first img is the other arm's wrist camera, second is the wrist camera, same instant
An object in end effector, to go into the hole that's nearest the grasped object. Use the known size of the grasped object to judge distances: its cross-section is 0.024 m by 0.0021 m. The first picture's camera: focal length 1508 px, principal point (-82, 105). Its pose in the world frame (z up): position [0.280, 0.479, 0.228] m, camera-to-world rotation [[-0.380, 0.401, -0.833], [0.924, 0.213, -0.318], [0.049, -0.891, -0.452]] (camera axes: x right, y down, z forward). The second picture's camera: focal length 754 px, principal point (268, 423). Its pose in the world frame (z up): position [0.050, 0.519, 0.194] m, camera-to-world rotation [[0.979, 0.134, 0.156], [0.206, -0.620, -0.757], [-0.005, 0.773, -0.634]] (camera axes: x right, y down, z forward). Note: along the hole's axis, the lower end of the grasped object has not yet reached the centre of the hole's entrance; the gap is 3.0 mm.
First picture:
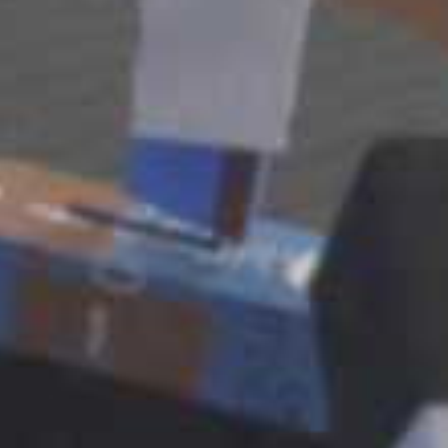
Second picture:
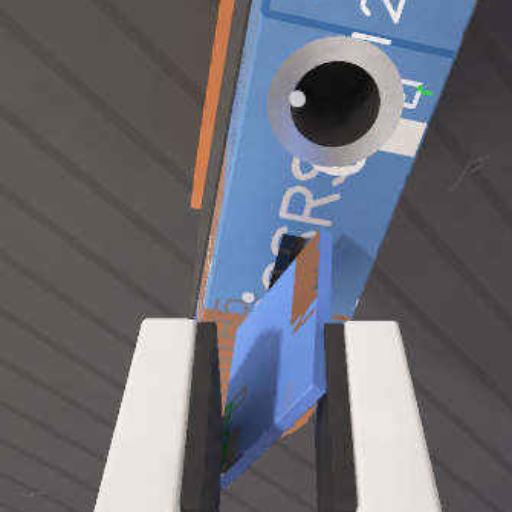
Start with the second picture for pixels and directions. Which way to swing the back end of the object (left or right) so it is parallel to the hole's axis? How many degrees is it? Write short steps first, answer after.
Leading end at (281, 284)
30 mm back along its center line: (266, 430)
If it were straight, that would be at (283, 436)
The difference has a component of 16.5 px left
At about 7.73 px/mm, that's 16.5 / 7.73 = 2.1 mm
Its back end leans asin(2.1 / 30) = 4° that way, so its leading end points right
Answer: 4 degrees right

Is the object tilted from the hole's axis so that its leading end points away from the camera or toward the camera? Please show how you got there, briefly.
If it were straight, the object would be seen about 40° from end-on
It's seen about 38° from end-on
Its back end leans 40 - 38 = 2° toward the camera, so its leading end points away from the camera
Answer: away

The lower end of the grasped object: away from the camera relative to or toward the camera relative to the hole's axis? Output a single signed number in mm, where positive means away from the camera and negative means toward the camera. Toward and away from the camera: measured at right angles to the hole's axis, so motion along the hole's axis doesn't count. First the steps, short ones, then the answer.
The second picture: leading end at (281, 284), hole at (278, 301)
The first picture: leading end at (182, 218), hole at (142, 227)
Let g be the gap along the axis, d the offset away from the second picture's camera, and s the offset to the right in the second picture
s ≈ 0.5 mm
In the second picture it looks -2.6 mm out along the axis: 0.66 g + 0.75 d = -2.6
In the first picture it looks 6.1 mm across the axis (right is positive): -1.0 d + 0.04 s = 6.1
Solving: g = 3.0 mm, d = -6.1 mm
Answer: -6.1

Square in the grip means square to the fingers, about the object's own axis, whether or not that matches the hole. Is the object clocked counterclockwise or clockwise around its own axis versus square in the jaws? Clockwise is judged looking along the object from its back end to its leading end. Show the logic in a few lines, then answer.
Across its leading end, its midline runs from (276, 281) to (287, 287)
Square in the fingers, that would run from (275, 284) to (288, 284)
So it's rolled about 32° clockwise
Answer: clockwise

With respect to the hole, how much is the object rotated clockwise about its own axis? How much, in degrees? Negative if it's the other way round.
20
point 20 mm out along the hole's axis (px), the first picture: (157, 119)
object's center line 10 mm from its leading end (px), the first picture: (192, 162)
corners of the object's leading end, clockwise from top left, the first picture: (118, 192), (125, 189), (249, 244), (242, 248)
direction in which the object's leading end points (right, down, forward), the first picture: [-0.10, 0.91, 0.39]
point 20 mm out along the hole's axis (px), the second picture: (279, 392)
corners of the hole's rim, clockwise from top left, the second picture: (283, 233), (311, 238), (274, 358), (250, 354)
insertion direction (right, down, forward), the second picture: [0.00, -0.77, 0.63]
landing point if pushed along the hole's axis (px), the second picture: (281, 272)
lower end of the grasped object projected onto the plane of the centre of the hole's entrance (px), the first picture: (180, 233)
